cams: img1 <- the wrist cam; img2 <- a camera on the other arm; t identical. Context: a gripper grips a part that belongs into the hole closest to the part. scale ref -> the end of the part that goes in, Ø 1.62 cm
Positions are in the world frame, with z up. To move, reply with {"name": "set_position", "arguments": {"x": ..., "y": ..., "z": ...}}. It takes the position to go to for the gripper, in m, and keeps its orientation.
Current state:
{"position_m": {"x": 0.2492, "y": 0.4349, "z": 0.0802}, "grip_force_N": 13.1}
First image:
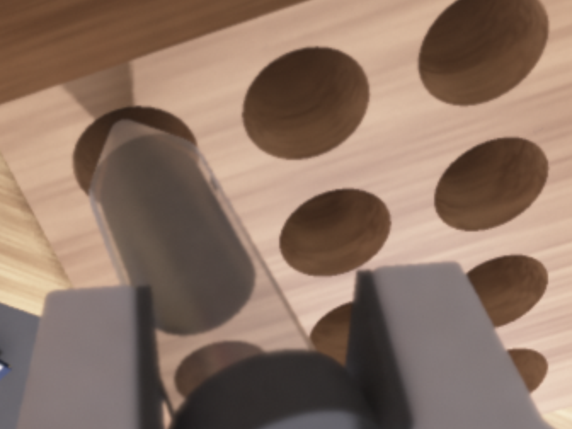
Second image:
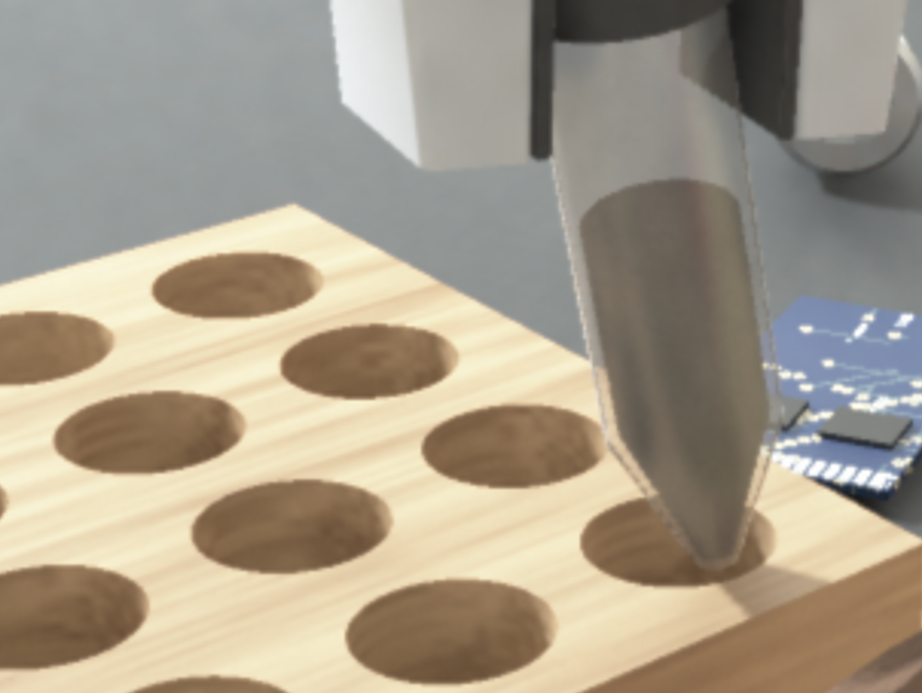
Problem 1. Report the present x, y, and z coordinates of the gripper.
{"x": 0.2492, "y": 0.4349, "z": 0.0802}
